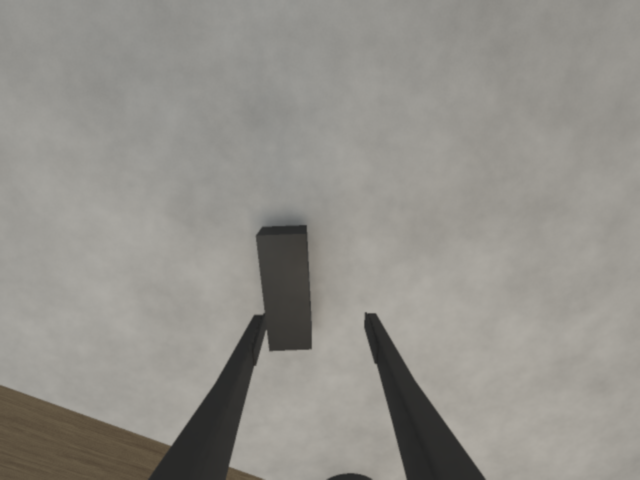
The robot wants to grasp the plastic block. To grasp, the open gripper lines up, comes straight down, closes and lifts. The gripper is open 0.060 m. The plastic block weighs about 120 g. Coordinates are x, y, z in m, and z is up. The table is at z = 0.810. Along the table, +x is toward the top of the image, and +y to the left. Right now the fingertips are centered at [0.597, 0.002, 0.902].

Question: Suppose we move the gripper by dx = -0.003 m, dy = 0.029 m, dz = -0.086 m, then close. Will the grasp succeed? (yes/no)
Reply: yes

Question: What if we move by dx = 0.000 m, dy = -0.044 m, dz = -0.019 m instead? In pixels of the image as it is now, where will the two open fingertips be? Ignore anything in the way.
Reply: [335, 302] and [422, 302]

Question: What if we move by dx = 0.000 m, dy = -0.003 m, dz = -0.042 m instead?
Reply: [279, 286] and [357, 286]

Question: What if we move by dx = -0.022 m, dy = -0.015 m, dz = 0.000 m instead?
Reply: [292, 349] and [385, 348]

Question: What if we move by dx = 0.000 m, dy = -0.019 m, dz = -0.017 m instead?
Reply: [298, 304] and [386, 303]

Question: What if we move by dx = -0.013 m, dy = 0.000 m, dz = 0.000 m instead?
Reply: [267, 338] and [363, 337]

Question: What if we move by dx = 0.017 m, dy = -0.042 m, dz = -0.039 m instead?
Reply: [330, 268] and [411, 267]

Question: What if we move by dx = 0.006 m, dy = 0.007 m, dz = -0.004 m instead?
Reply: [256, 308] and [352, 307]

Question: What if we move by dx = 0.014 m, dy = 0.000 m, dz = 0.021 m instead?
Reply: [257, 323] and [373, 321]
